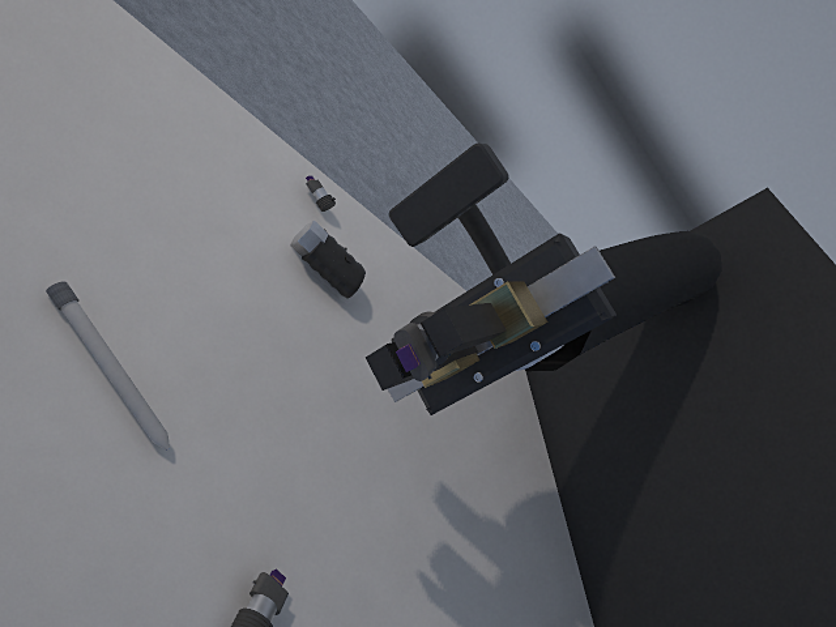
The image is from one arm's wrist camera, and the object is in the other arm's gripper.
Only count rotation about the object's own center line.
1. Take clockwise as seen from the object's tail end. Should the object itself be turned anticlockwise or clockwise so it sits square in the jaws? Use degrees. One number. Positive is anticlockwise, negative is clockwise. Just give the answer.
-6

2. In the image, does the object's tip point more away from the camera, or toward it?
Toward
